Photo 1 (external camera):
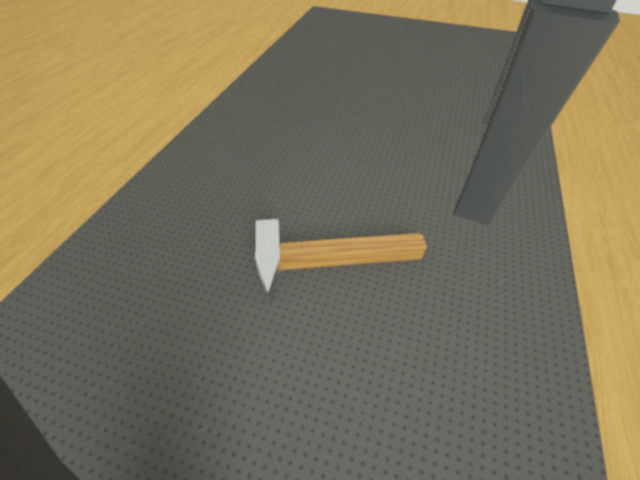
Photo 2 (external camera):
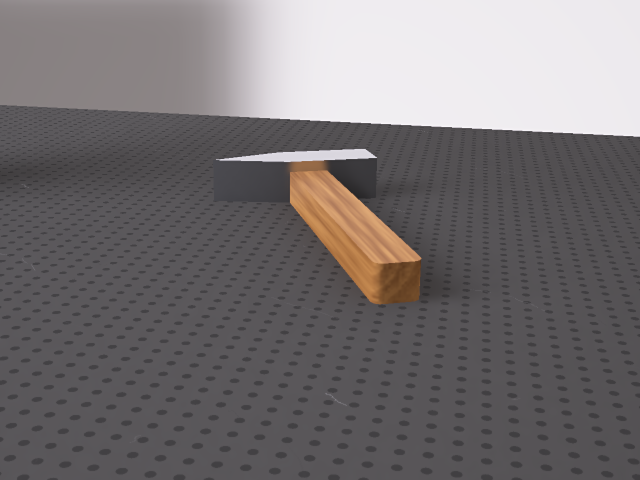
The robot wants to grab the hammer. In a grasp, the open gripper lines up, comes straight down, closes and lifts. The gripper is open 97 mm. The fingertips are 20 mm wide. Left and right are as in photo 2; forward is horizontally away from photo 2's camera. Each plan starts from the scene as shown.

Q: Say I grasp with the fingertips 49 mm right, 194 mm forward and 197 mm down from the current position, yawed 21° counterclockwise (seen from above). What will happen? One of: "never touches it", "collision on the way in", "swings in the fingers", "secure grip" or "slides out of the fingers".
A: slides out of the fingers

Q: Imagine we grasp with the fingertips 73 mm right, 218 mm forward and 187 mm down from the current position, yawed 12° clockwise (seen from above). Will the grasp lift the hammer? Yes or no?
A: No
